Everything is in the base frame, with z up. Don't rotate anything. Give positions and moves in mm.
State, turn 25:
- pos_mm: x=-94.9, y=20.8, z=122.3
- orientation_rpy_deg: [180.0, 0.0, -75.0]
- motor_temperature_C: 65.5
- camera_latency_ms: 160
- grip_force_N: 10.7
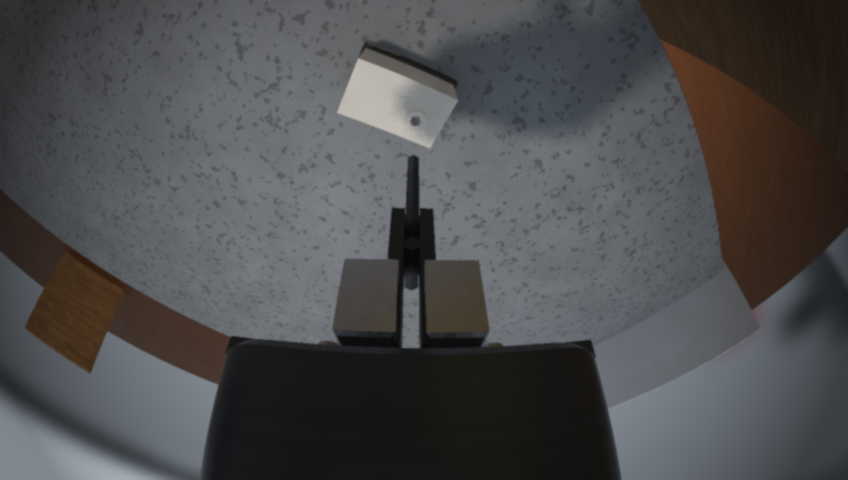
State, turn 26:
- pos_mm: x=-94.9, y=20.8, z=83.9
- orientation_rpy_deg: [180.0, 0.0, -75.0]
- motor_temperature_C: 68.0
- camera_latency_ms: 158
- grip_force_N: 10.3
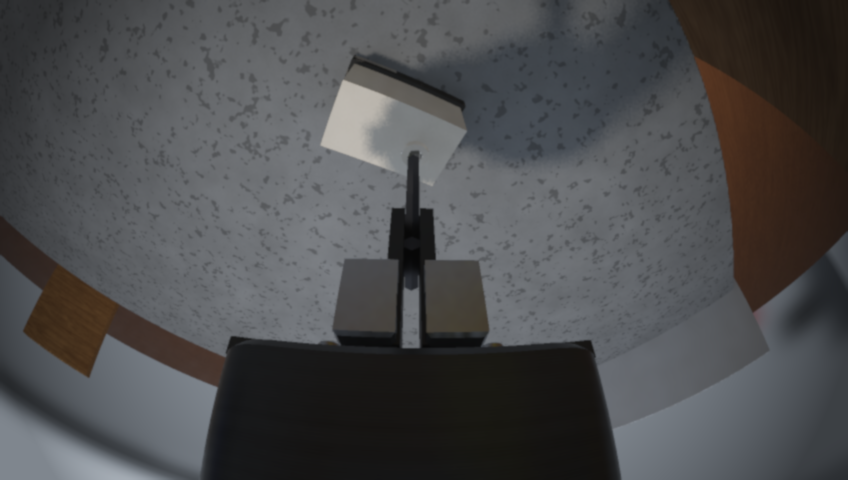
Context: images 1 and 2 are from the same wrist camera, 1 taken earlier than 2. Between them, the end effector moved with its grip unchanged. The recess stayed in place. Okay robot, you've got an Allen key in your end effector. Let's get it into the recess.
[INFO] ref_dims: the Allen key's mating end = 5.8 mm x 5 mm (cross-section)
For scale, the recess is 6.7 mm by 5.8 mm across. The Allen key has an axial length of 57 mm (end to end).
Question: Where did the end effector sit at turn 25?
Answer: x=-94.9, y=20.8, z=122.3
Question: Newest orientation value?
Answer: [180.0, 0.0, -75.0]
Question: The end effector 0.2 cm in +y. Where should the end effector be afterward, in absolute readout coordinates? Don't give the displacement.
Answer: x=-94.9, y=22.8, z=83.9
